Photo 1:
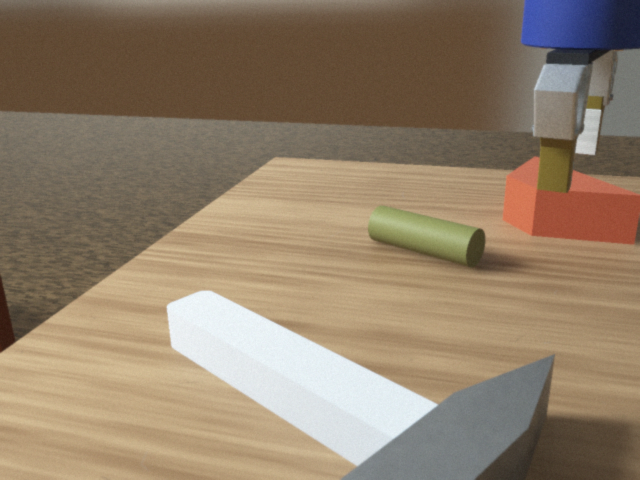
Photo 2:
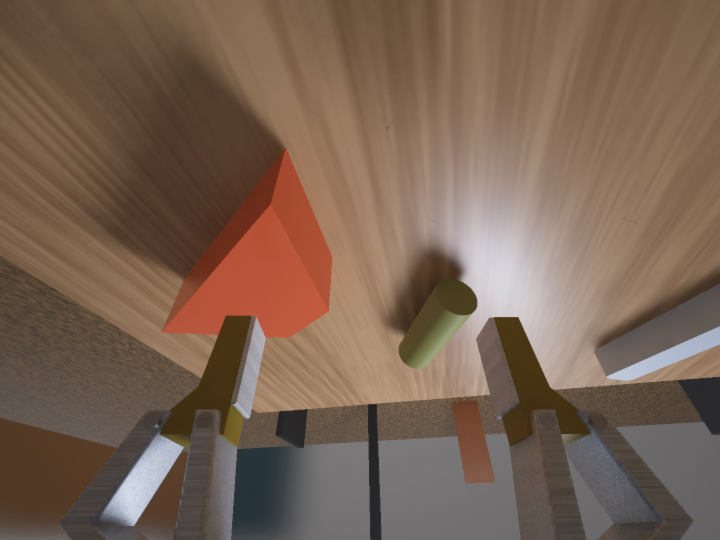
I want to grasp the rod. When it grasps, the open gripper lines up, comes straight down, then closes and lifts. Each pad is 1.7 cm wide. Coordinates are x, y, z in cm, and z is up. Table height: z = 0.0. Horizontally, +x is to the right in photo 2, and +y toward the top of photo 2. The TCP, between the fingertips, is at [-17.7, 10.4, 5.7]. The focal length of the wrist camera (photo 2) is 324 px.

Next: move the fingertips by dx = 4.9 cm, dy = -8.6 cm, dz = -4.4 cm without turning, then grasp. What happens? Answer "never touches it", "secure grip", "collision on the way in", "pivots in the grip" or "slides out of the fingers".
secure grip

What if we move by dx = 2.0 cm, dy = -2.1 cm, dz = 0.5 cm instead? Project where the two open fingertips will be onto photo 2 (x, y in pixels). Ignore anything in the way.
[316, 362] and [515, 362]

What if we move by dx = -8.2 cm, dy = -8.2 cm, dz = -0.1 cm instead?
[153, 396] and [301, 396]

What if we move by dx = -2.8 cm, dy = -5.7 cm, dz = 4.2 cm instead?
[210, 475] and [404, 474]
